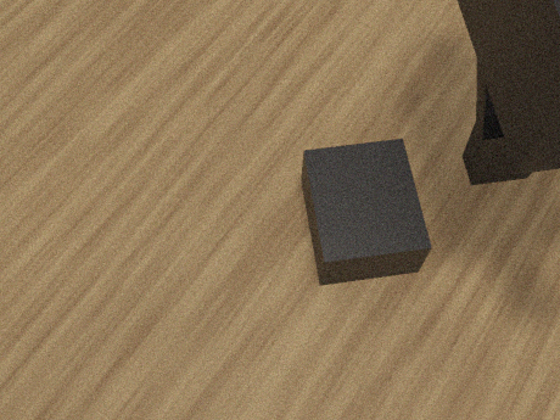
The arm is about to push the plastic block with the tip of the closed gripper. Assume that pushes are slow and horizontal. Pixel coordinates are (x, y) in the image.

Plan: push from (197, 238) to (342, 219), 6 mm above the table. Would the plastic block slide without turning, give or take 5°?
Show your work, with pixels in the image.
In the image, it goes mostly right.
The center of mass is at (361, 211). Projected to the push's height, it's at (359, 218).
The push's line passes through the center of mass.
Pushing right, through the center of mass, slides it with almost no turn.
Answer: Yes.
